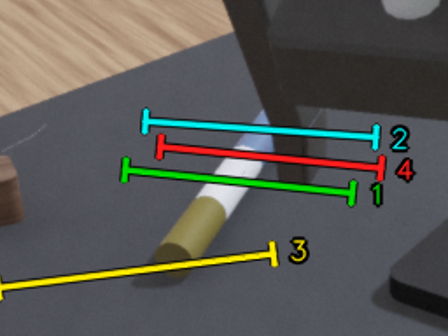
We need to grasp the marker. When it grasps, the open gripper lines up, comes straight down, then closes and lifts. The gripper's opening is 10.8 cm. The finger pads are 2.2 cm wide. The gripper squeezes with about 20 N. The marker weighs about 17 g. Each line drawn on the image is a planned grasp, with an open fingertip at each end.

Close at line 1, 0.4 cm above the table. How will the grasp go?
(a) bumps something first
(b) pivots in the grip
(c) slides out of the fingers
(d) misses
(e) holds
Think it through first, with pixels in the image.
Open fingertips: (125, 169) and (352, 193)
Way in: clear.
The fingers overlap it by 1.2 cm from their tips.
Width at the pads: 1.5 cm
Once gripped, the pads press on it head-on.
Weight: about 17 g
Center of mass: (231, 180), 0.7 cm horizontally from the middle of where it's gripped
The pads can hold that.
Answer: e
